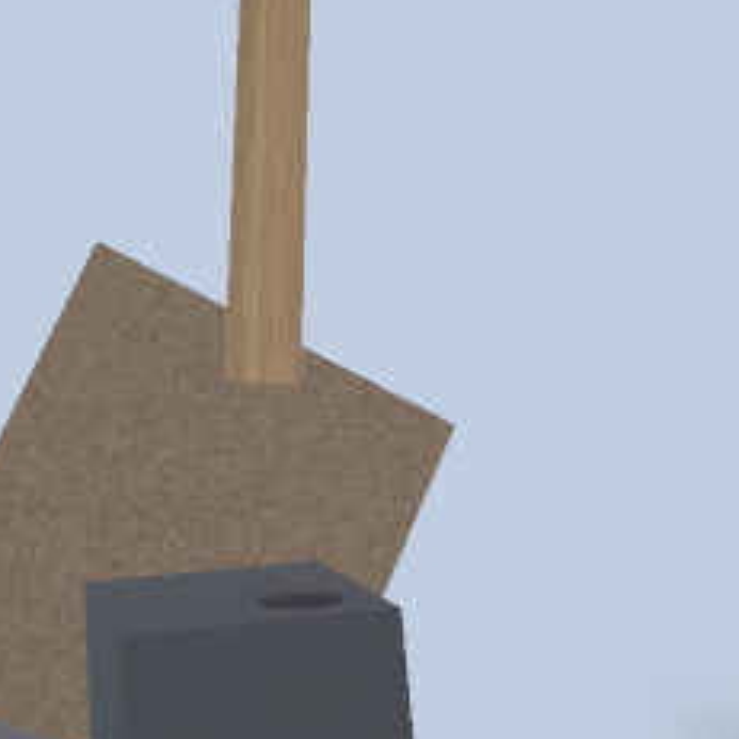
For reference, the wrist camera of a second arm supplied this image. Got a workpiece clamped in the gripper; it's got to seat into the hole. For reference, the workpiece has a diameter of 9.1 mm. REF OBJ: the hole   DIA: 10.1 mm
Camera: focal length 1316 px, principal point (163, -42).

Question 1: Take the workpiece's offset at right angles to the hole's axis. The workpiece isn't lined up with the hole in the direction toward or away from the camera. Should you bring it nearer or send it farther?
Farther

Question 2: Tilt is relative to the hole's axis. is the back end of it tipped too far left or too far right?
right

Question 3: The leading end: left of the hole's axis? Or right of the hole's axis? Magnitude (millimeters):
2.6 mm left

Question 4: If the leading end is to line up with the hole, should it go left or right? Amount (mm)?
2.6 mm right

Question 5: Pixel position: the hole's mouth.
(300, 599)

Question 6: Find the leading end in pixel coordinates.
(262, 382)

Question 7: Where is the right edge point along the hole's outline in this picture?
(342, 597)

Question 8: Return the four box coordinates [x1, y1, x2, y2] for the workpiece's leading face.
[223, 380, 300, 384]

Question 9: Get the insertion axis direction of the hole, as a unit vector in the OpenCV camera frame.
[0.05, 0.96, -0.26]

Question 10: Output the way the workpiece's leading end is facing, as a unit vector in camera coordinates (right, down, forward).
[-0.06, 0.95, -0.29]

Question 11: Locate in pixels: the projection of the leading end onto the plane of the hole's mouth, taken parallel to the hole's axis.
(279, 619)

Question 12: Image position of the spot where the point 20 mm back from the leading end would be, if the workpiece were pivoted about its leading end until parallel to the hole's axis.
(250, 210)
